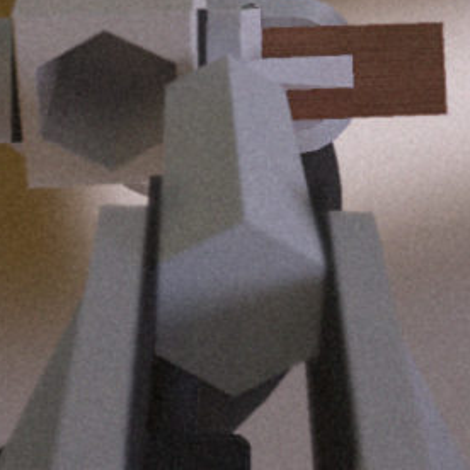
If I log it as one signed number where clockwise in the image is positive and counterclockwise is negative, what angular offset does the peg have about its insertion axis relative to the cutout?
5°

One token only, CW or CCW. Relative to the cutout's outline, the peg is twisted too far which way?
CW

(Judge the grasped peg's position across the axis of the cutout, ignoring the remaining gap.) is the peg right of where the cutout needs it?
yes

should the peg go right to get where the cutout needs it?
no

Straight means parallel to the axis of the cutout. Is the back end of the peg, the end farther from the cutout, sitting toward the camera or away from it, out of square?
Toward the camera

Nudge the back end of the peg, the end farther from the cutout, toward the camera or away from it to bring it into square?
Away from it
